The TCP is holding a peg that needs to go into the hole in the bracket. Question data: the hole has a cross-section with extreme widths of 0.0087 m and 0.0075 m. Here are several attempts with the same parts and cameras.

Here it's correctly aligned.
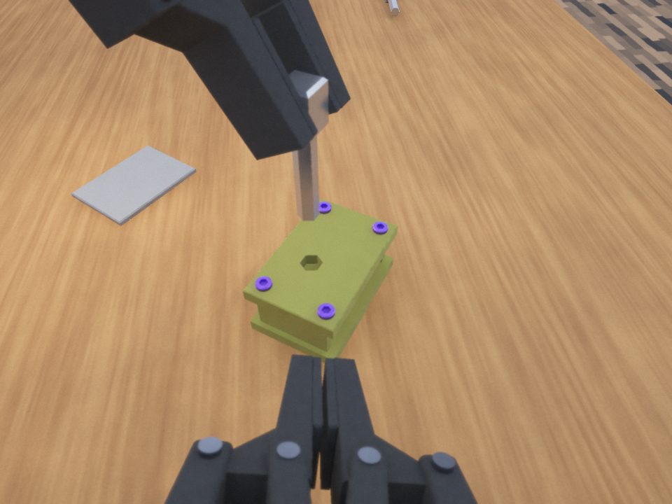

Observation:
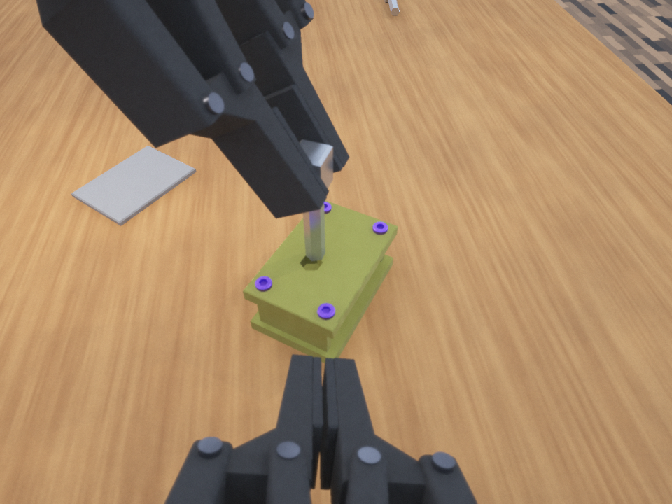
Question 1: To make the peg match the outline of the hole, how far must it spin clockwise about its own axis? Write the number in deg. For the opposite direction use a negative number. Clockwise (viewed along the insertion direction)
8
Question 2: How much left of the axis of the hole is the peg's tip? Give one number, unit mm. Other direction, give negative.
-1.8
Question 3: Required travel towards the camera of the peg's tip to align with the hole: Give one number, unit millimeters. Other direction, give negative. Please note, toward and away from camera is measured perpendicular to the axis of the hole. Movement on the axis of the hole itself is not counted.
3.2
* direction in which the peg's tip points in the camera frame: [0.00, 0.67, 0.75]

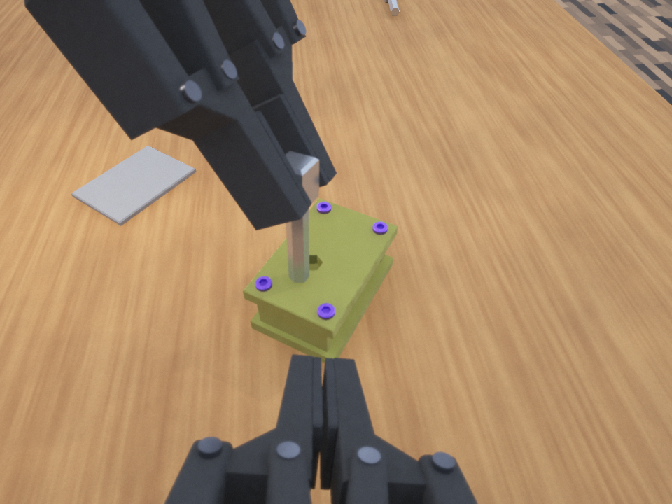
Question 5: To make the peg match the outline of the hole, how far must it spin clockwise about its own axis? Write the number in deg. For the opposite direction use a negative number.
2
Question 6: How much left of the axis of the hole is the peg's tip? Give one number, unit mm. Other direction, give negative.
4.9
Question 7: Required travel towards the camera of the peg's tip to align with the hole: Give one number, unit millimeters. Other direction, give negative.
-7.1
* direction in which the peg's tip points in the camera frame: [-0.03, 0.76, 0.65]

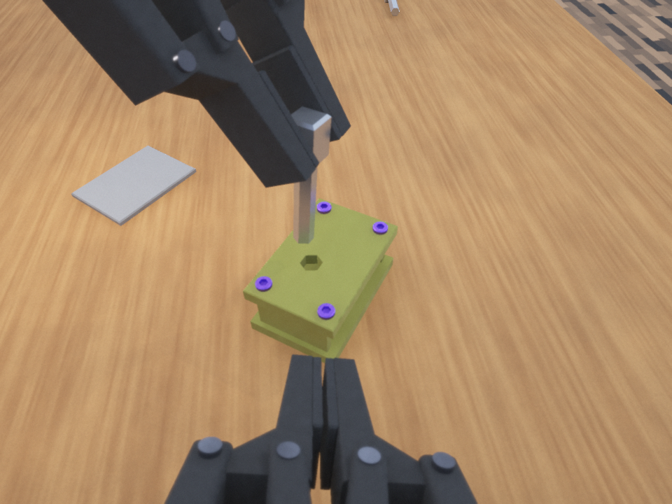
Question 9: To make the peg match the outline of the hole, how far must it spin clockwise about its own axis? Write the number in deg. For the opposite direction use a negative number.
0
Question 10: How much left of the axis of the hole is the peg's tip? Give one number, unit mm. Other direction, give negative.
2.3
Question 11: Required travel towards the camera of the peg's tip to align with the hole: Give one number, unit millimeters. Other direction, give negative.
3.1
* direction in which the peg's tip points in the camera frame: [-0.07, 0.73, 0.68]

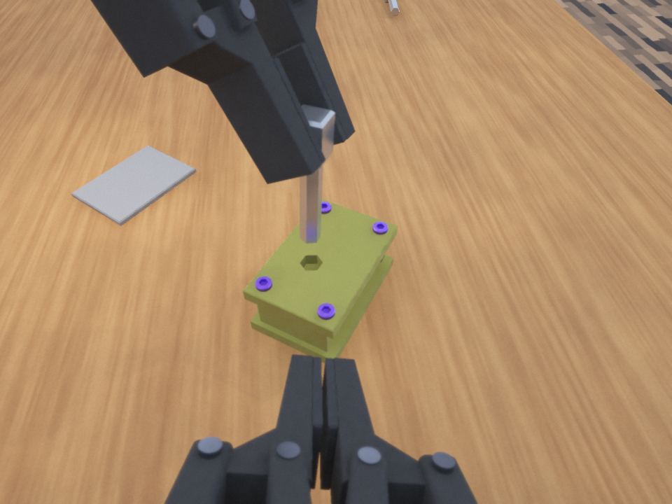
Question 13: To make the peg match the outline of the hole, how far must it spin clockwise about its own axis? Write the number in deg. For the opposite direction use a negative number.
8
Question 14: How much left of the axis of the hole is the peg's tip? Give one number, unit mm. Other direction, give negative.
-0.1
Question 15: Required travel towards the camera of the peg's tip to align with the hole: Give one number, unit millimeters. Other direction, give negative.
1.5
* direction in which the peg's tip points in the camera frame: [-0.05, 0.73, 0.68]

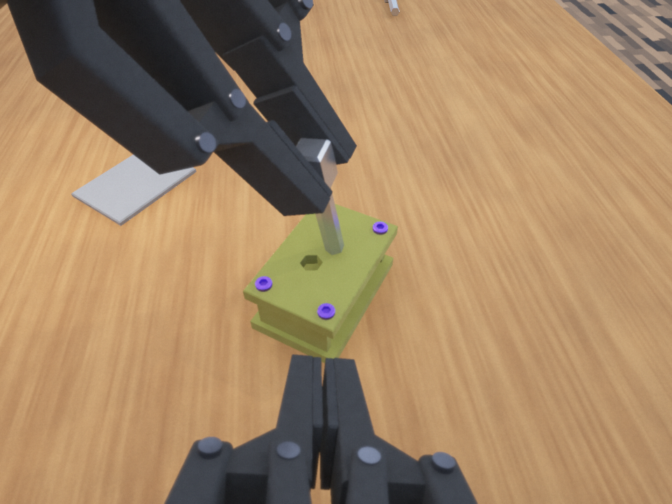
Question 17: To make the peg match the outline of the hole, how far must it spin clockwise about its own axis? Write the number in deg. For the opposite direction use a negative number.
9
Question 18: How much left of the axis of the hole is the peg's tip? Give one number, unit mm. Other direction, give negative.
-9.1
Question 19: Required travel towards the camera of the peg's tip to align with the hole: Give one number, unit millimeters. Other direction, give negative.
6.3
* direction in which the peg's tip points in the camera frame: [0.16, 0.64, 0.75]

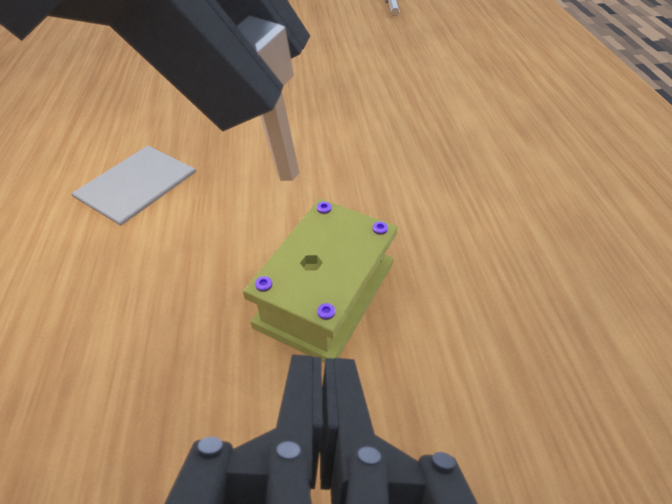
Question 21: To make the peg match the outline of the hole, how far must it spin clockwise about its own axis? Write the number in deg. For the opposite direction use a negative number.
-5
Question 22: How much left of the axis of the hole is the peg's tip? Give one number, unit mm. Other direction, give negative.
5.6
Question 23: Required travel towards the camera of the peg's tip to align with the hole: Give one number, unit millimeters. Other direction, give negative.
2.7
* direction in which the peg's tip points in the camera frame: [0.08, 0.55, 0.83]

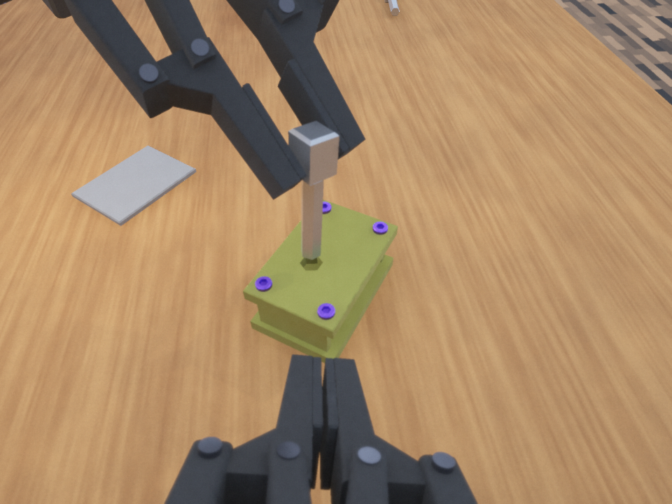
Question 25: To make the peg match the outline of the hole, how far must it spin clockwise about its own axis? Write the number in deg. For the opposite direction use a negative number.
-23
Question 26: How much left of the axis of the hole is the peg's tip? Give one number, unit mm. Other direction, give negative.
0.0
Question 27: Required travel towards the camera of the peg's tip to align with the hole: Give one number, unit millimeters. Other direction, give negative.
-3.4
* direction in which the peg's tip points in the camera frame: [-0.05, 0.74, 0.67]
